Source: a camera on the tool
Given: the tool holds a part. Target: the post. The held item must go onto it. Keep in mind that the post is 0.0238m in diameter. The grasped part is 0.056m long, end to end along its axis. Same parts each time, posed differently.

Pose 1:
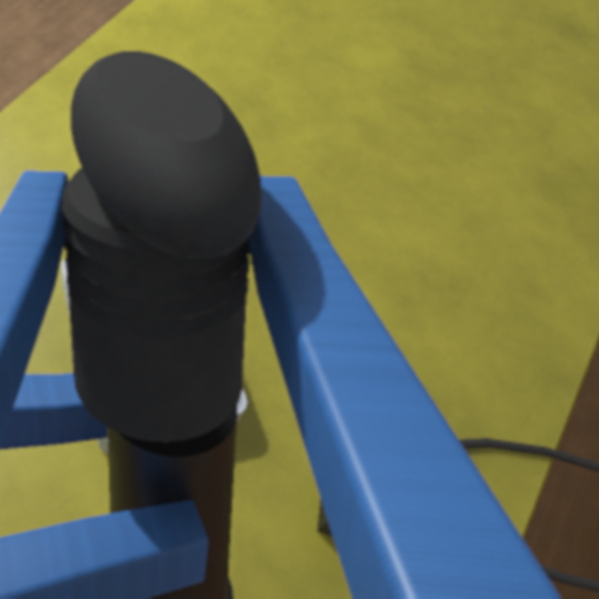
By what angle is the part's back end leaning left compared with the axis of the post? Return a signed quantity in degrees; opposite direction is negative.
0.4
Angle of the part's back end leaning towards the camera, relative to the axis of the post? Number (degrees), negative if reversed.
0.1
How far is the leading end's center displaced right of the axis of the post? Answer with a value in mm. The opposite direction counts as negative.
-2.6
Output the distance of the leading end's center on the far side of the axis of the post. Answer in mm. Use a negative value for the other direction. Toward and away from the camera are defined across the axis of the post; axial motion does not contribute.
0.3
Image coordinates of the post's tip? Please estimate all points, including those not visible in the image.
[171, 402]

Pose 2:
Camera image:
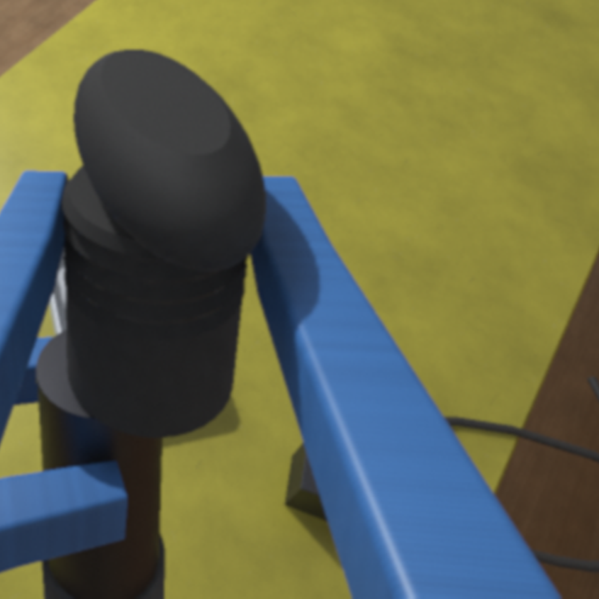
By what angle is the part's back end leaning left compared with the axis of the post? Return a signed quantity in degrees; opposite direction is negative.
-0.9
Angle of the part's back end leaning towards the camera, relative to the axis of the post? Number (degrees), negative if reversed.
1.6
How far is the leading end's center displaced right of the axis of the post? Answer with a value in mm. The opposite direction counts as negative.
9.0
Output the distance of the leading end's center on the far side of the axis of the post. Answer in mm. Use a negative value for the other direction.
-0.8
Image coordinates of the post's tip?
[100, 366]

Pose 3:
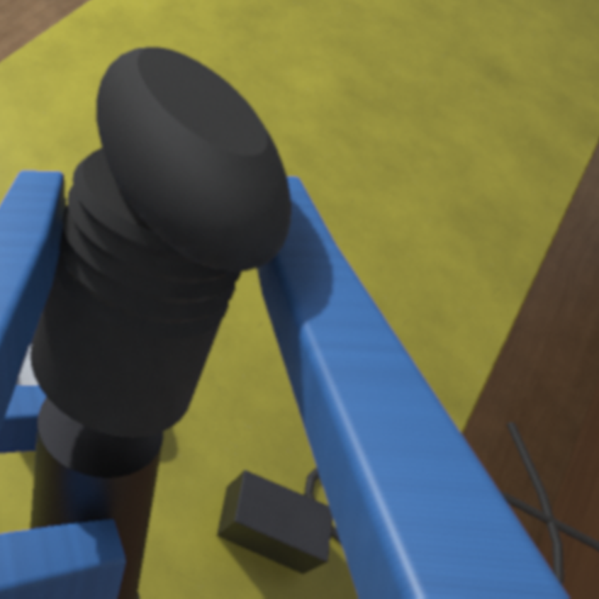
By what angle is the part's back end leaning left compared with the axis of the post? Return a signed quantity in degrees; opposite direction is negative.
-8.1
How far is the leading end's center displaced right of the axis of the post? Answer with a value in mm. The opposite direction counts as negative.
0.7
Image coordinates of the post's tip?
[100, 423]

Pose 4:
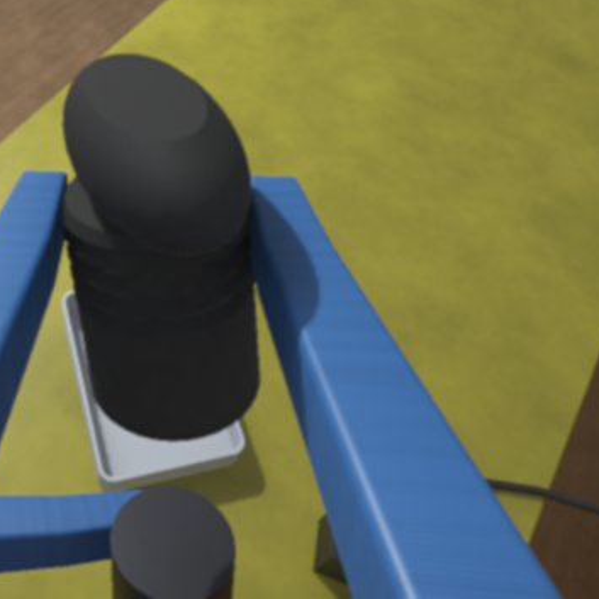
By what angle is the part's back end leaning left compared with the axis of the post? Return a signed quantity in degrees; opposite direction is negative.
6.0
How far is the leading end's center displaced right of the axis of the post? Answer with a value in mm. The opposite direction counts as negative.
-0.3
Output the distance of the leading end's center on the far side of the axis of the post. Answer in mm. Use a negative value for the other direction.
5.1
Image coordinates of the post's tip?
[172, 540]

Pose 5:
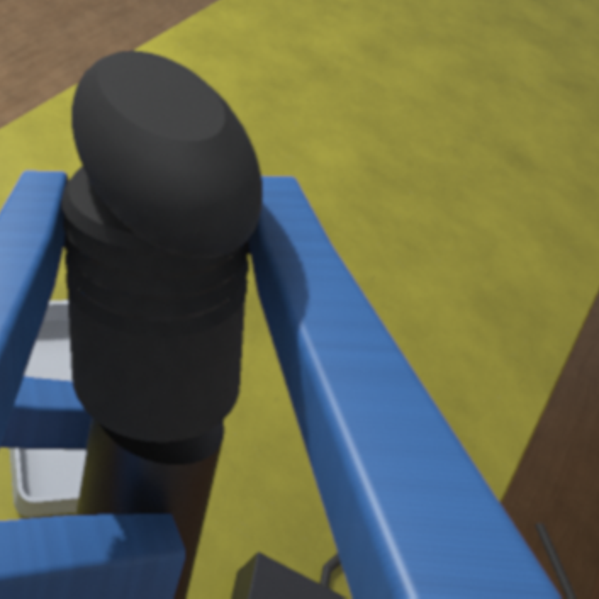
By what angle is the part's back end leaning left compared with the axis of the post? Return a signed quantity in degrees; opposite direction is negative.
8.0
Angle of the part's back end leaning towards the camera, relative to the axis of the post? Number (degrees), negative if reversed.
7.2
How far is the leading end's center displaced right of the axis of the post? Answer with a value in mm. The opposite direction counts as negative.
-2.0
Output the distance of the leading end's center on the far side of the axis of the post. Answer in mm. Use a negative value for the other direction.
1.0
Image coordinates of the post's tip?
[158, 413]

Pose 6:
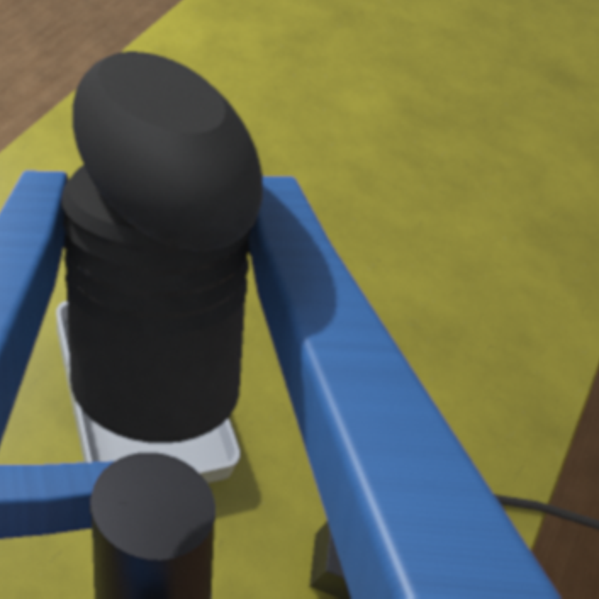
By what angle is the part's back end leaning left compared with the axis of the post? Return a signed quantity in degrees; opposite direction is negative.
-0.2
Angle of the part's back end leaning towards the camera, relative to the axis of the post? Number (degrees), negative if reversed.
0.0
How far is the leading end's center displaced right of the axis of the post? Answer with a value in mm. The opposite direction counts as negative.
0.1
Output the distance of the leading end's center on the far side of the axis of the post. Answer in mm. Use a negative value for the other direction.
0.1
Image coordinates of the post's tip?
[152, 501]

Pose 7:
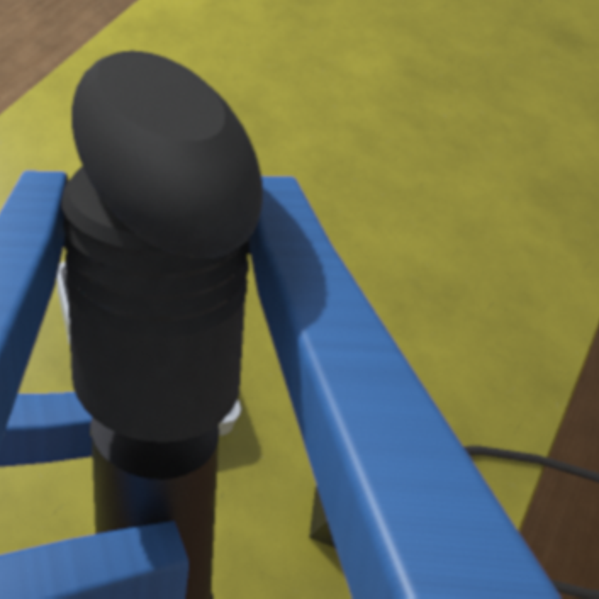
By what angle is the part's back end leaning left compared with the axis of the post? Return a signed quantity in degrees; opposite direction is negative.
0.0
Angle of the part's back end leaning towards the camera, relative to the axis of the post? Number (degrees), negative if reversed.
0.0
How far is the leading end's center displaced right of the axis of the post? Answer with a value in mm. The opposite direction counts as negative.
0.0
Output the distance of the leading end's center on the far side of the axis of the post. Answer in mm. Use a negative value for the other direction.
0.0
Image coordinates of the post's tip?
[154, 424]

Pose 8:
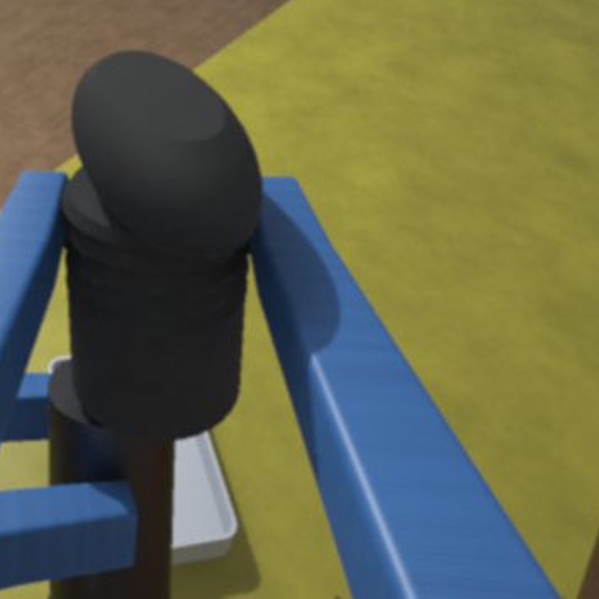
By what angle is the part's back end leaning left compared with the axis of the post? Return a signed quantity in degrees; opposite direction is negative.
1.1
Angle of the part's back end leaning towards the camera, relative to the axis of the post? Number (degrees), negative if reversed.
10.3
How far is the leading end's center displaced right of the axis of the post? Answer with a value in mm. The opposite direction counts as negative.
7.7
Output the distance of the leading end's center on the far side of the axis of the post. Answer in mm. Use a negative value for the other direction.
-1.3
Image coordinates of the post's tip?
[112, 386]
